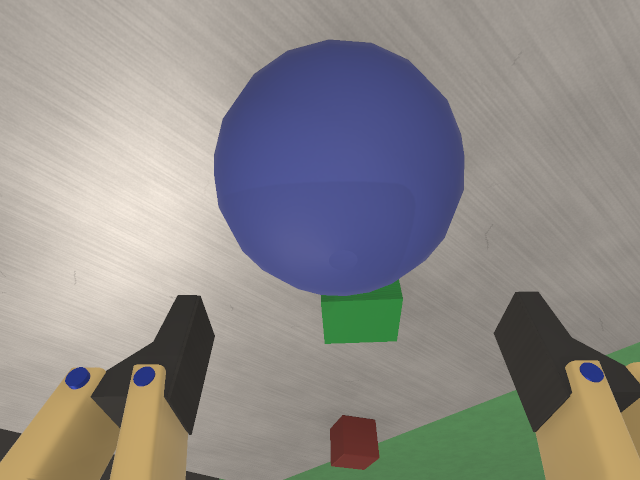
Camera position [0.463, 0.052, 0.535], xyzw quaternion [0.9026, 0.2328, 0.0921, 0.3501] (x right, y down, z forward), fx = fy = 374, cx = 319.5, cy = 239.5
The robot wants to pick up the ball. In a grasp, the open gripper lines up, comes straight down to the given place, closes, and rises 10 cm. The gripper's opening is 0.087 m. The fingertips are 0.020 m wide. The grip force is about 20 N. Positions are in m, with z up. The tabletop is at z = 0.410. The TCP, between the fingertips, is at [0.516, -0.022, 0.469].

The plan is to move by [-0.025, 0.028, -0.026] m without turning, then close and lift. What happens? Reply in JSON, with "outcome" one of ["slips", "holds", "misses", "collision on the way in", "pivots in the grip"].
{"outcome": "holds"}
